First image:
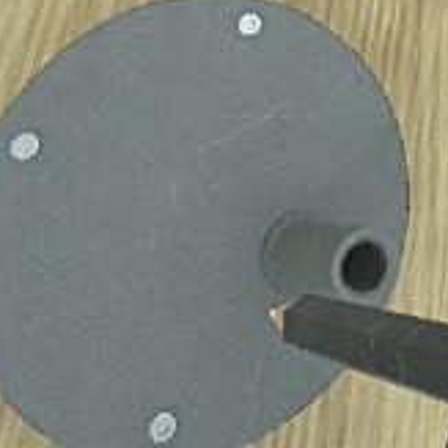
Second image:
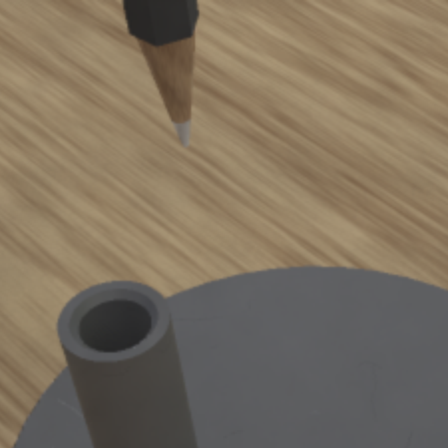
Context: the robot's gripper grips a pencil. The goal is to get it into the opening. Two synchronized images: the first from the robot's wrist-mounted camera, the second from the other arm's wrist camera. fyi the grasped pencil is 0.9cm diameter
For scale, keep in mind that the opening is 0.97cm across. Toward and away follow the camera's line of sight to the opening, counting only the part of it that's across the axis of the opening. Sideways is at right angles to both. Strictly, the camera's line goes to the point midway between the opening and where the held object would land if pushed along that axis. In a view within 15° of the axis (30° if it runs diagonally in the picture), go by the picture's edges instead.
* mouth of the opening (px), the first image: x=366, y=266
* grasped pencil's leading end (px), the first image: x=273, y=313
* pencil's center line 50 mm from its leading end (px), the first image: x=378, y=343
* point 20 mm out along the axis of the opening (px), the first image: x=403, y=274
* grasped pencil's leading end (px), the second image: x=185, y=144
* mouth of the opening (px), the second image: x=113, y=320
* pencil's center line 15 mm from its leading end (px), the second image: x=168, y=47
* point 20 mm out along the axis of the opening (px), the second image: x=82, y=200
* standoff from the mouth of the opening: 12 mm
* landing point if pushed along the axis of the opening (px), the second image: x=197, y=213
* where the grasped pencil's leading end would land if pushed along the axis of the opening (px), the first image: x=256, y=306

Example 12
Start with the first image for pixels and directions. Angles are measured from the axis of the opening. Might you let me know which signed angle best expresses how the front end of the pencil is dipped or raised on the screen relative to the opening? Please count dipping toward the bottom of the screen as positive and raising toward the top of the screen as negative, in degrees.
+2°

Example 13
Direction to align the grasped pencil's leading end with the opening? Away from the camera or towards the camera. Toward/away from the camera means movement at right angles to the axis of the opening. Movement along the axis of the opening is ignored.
away

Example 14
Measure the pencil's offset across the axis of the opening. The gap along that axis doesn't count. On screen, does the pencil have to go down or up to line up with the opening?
Up

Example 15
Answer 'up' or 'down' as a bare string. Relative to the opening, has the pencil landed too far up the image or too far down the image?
down

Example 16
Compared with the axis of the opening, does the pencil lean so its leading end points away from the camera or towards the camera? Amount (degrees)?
towards, 1°
